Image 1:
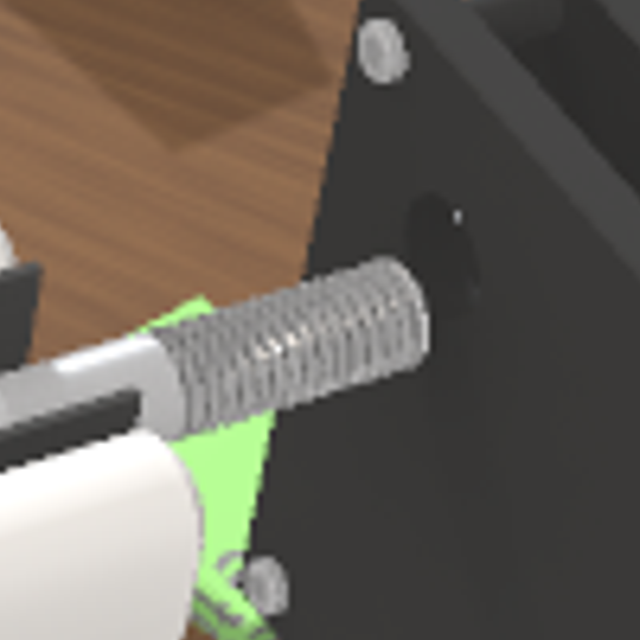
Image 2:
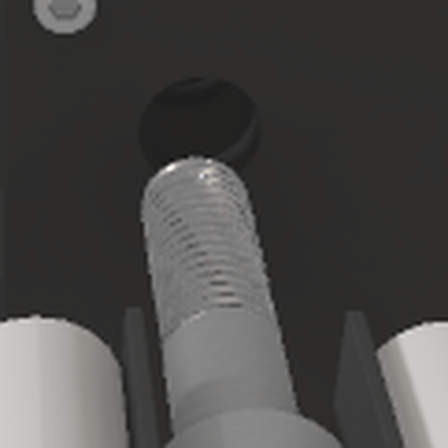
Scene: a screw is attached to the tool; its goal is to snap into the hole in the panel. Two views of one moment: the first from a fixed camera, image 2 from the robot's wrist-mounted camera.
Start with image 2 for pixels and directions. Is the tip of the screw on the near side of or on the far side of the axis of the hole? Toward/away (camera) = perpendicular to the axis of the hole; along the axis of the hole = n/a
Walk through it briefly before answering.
Image 2: leading end at [194, 201], hole at [200, 132]
Image 1: leading end at [400, 312], hole at [441, 257]
Let g be the gap along the axis, d the offset away from image 2's camera, and s the offset to the right in image 2
s ≈ -1.8 mm
In image 2 it looks 6.1 mm out along the axis: 0.48 g + 0.88 d + 0.01 s = 6.1
In image 1 it looks 4.7 mm out along the axis: 0.87 g + 0.28 d - 0.4 s = 4.7
Solving: g = 2.8 mm, d = 5.4 mm
So: Far side
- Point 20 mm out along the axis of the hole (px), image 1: [242, 318]
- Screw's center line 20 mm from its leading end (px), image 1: [201, 373]
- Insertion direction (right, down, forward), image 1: [0.88, -0.28, 0.38]
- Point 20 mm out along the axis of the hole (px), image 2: [224, 246]
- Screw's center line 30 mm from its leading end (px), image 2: [230, 396]
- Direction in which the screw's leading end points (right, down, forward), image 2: [0.00, -0.64, 0.77]
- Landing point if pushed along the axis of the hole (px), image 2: [191, 187]
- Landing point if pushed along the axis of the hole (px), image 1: [427, 303]
